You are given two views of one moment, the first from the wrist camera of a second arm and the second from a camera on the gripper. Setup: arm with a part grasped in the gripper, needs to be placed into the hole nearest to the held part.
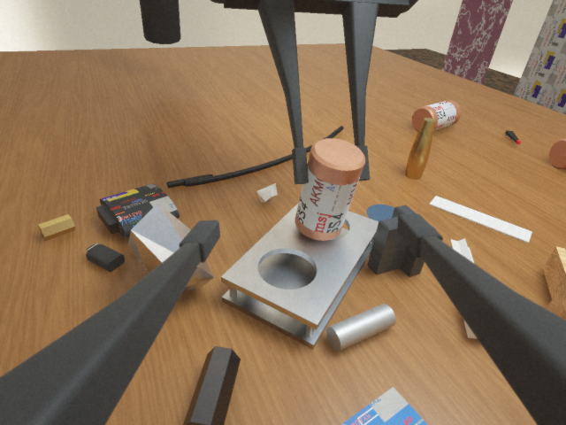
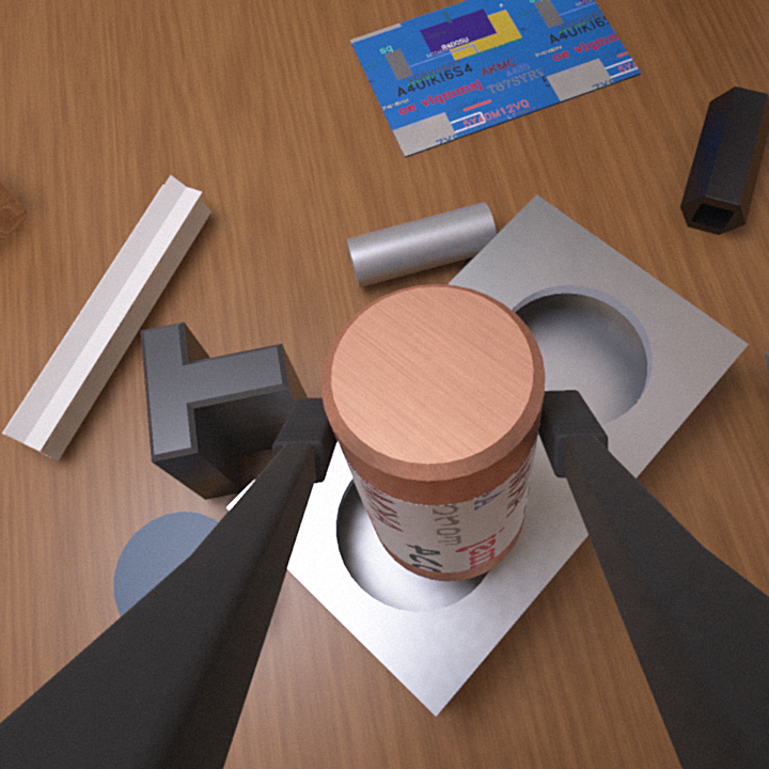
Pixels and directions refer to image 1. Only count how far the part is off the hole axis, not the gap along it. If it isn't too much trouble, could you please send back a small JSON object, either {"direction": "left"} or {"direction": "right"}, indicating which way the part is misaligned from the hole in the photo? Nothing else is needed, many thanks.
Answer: {"direction": "left"}

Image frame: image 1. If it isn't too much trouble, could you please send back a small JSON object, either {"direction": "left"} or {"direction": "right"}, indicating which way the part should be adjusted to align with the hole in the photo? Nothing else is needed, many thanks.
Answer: {"direction": "right"}

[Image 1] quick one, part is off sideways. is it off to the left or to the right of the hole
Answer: to the left

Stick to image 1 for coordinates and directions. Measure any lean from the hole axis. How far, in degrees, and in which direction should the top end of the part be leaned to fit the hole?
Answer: 6° to the left

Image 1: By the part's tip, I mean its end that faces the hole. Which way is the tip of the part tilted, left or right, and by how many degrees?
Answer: Left, 6 degrees

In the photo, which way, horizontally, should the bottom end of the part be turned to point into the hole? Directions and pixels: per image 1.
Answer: Right

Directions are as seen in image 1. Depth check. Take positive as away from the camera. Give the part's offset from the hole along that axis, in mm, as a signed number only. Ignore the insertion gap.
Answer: -7

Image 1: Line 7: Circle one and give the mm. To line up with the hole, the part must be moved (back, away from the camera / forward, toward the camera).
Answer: Back, away from the camera, 7 mm

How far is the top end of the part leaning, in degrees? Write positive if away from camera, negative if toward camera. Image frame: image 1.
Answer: -6°

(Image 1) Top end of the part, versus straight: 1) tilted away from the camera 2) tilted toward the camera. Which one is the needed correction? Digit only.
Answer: 1

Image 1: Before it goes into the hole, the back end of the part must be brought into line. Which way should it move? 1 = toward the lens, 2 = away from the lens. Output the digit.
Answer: 2
